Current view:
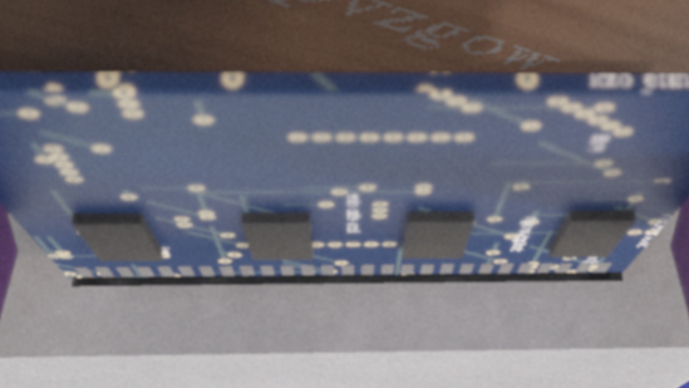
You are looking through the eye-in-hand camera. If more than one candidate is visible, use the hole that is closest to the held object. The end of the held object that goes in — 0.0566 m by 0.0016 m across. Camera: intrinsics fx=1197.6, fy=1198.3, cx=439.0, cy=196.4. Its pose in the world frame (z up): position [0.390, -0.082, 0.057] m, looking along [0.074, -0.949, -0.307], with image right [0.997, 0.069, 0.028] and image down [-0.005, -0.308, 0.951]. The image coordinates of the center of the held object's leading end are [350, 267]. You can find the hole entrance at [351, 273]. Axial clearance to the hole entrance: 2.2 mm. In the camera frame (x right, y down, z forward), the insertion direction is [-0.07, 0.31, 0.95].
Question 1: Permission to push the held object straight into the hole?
Yes. It's lined up and straight, so slide it straight in.

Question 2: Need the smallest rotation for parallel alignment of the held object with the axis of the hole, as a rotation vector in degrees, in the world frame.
[0, 0, 0]

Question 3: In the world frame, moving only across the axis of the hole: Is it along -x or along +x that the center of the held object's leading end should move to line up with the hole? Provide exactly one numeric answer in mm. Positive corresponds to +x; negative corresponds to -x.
0.1

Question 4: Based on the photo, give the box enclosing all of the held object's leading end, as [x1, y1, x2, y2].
[76, 257, 615, 277]

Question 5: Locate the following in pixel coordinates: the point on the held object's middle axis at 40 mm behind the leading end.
[350, 125]

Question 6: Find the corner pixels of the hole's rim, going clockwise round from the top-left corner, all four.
[75, 265], [619, 260], [620, 281], [73, 286]

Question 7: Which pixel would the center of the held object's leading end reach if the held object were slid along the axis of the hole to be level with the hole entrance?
[350, 272]

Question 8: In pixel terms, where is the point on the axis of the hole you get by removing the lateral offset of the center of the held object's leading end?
[351, 267]
